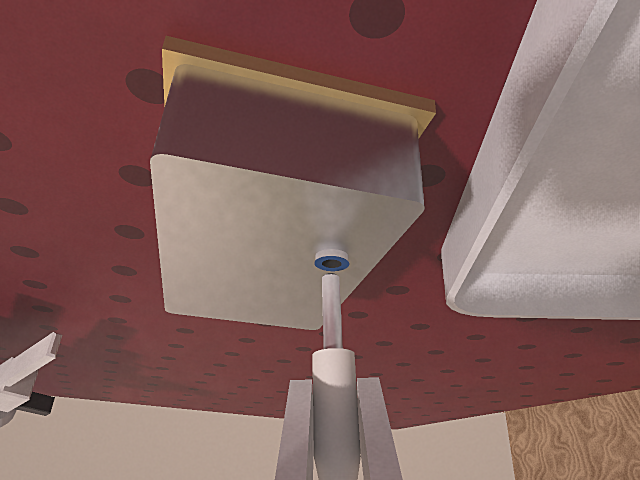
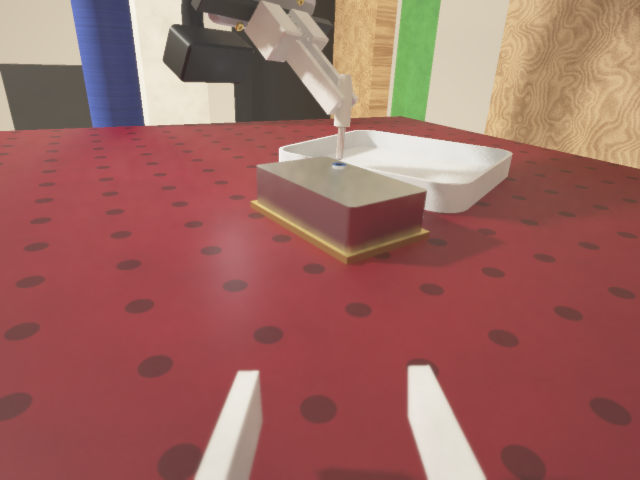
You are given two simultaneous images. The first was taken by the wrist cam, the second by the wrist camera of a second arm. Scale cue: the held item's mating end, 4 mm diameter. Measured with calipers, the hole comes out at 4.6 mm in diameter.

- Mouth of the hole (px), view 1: [331, 263]
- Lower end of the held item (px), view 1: [330, 275]
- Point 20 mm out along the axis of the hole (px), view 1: [329, 350]
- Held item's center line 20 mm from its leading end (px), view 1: [333, 364]
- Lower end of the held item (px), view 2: [339, 159]
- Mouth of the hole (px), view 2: [339, 164]
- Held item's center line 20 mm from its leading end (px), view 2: [342, 122]
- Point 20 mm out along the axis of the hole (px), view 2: [341, 128]
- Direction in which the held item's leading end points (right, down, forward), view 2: [-0.06, 0.94, 0.34]
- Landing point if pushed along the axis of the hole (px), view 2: [339, 164]
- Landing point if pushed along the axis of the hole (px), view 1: [330, 263]

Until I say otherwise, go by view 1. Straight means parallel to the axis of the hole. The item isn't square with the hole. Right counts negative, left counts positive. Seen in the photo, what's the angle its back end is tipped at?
-4°

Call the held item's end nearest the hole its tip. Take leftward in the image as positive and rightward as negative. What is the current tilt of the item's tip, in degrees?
4°

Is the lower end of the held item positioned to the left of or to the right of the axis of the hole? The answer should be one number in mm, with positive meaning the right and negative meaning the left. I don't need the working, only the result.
-0.2

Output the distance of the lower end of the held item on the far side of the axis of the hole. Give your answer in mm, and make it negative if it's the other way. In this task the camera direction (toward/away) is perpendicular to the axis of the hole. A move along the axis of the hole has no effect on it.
0.1
